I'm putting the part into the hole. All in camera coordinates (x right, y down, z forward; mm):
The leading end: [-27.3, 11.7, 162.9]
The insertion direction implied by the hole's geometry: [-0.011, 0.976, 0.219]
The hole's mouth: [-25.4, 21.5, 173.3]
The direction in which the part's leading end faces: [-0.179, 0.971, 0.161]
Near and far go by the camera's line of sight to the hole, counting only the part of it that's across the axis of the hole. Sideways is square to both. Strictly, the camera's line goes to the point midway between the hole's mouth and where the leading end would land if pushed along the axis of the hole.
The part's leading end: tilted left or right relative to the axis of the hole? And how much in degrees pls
Left, 10°

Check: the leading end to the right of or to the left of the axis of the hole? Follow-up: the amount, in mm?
Left, 3.3 mm

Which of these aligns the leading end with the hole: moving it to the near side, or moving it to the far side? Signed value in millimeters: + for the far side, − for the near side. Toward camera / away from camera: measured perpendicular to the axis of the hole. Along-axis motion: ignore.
7.5

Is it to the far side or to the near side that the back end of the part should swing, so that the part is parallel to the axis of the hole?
Near side
